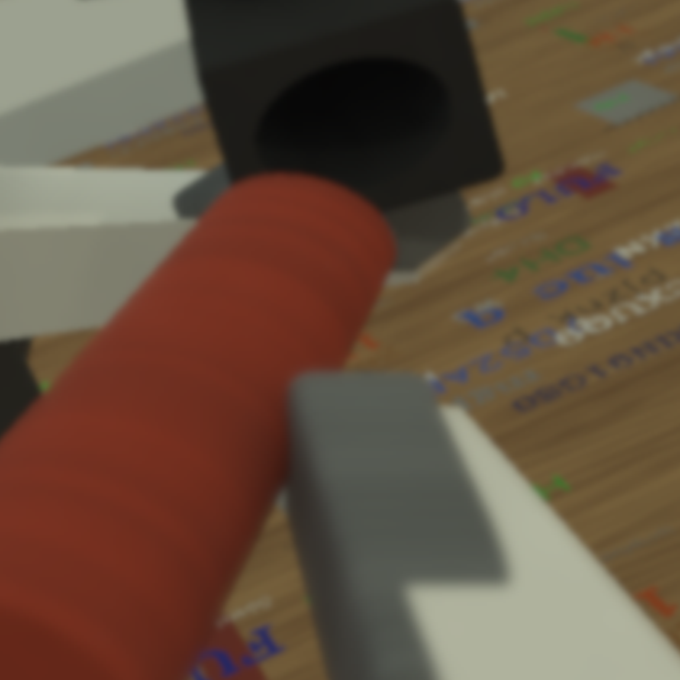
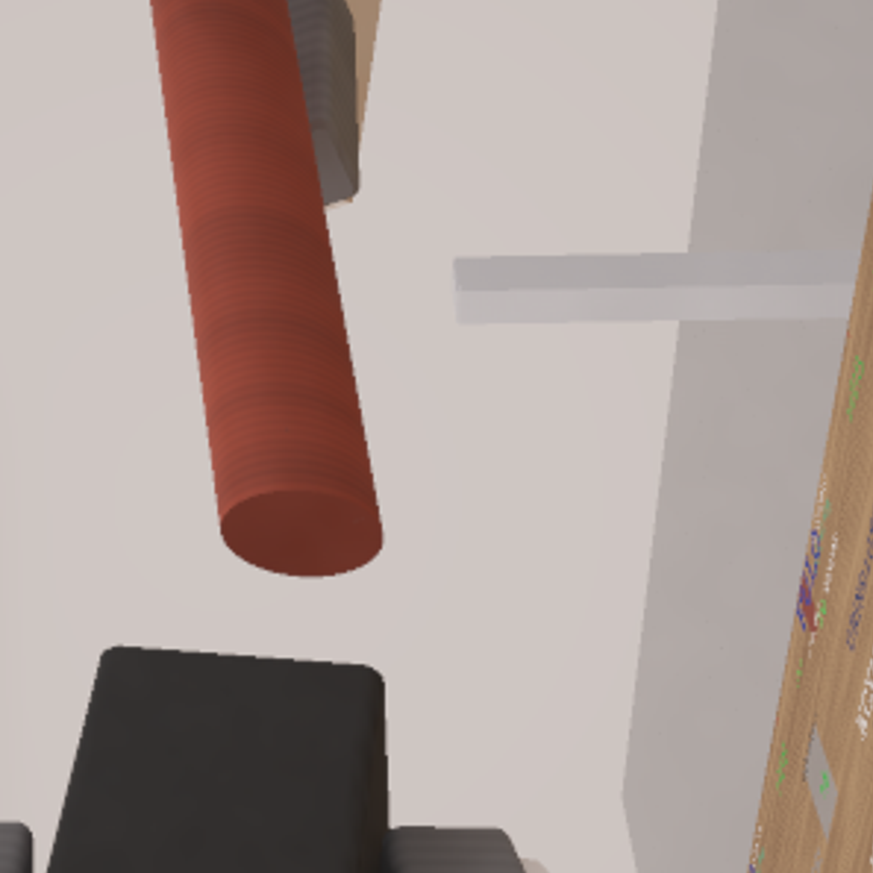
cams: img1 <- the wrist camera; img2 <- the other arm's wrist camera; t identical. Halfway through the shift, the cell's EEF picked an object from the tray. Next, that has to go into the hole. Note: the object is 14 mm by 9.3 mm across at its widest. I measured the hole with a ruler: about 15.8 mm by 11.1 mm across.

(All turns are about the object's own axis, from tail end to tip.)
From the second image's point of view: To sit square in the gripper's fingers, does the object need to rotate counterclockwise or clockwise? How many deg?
Clockwise, 8°

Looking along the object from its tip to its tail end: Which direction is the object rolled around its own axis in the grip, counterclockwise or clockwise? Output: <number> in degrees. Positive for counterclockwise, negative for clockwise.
8

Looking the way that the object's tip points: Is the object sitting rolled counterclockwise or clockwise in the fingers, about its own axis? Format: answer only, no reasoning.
Clockwise

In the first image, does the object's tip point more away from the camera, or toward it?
Away

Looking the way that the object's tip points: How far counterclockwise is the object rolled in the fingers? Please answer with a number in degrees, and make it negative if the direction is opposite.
-8
